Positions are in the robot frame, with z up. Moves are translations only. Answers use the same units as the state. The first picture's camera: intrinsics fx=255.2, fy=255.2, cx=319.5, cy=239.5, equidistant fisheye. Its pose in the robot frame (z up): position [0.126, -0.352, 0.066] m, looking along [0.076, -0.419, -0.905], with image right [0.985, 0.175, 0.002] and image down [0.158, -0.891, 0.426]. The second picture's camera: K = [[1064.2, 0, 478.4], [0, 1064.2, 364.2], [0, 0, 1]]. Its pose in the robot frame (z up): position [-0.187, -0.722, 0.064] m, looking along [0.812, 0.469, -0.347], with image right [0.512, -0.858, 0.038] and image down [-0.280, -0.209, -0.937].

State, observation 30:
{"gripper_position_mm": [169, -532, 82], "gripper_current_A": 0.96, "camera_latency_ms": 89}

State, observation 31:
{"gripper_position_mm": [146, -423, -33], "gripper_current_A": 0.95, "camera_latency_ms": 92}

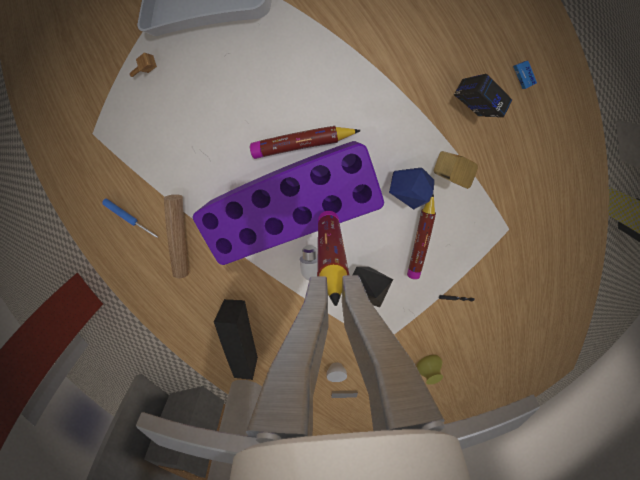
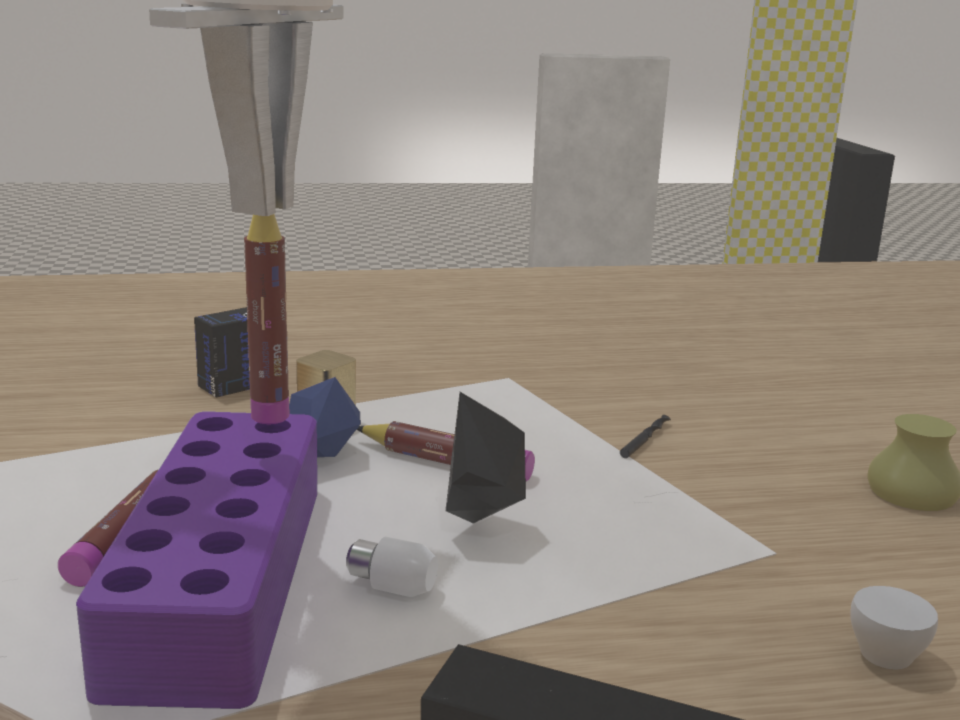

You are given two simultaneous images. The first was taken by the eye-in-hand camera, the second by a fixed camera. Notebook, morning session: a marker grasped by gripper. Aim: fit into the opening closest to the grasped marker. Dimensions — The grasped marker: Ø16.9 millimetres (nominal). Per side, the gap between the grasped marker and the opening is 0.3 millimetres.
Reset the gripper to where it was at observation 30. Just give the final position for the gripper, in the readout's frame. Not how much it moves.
[169, -532, 82]

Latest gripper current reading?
0.95 A
